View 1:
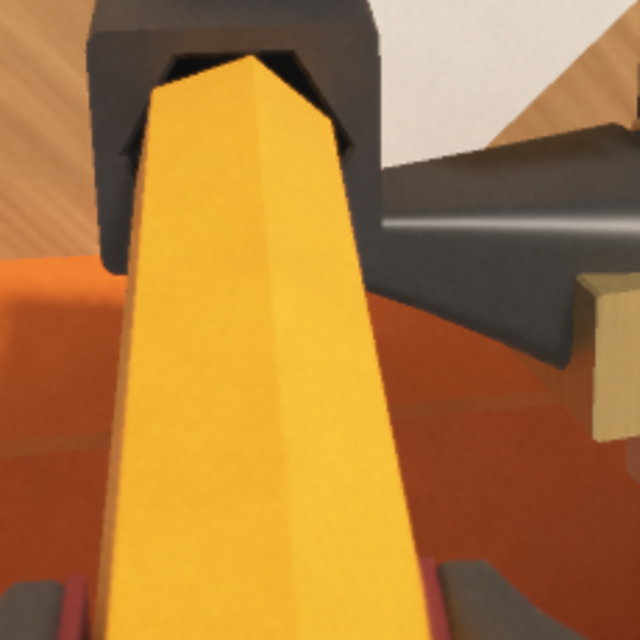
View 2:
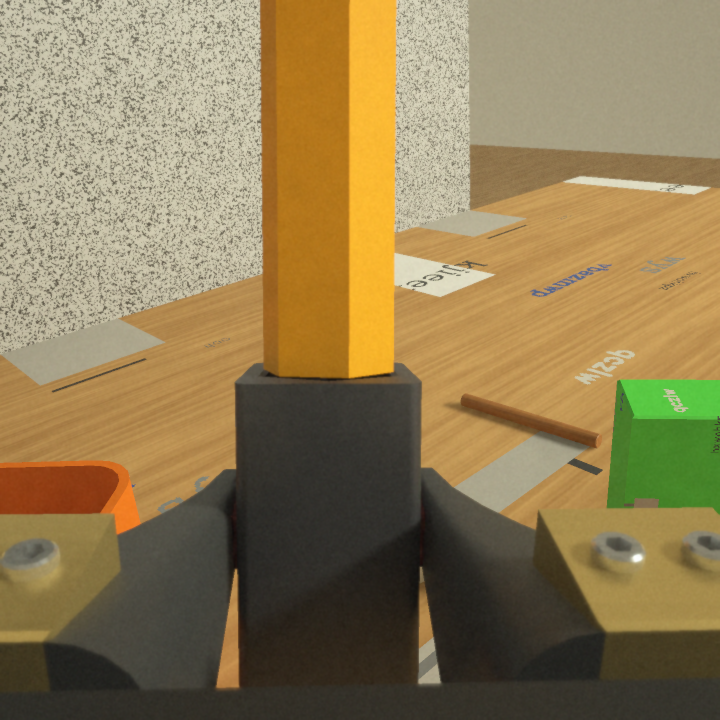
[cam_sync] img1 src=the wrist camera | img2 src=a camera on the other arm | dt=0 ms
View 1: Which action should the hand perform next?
Roll the grasped insert 17° clockwise, as seen from its back end. Then slide it straight in.
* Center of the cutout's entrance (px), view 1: (237, 151)
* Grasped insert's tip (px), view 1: (232, 154)
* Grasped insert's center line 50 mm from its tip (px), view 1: (242, 377)
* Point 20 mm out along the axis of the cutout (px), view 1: (241, 226)
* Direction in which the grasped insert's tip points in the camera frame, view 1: [-0.06, -0.40, 0.92]
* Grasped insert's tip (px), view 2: (327, 370)
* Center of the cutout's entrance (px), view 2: (328, 371)
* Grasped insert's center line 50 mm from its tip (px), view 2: (327, 13)
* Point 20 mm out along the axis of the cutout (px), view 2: (328, 232)
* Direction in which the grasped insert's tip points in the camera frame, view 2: [0.00, 1.00, 0.09]
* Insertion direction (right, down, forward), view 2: [0.00, 1.00, 0.09]
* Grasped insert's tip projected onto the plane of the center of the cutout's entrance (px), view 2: (327, 371)
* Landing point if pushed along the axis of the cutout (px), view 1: (232, 154)
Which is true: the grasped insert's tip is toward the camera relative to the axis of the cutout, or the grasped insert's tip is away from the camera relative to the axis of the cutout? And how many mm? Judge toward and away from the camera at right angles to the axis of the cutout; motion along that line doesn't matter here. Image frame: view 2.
0 mm
